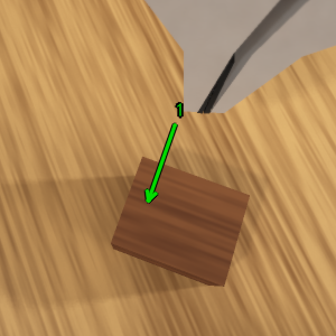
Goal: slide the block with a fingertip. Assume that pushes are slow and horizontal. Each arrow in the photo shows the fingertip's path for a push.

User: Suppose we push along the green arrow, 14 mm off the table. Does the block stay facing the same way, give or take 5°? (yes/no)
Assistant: no

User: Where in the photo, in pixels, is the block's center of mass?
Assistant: [177, 224]

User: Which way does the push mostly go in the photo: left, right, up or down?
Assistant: down
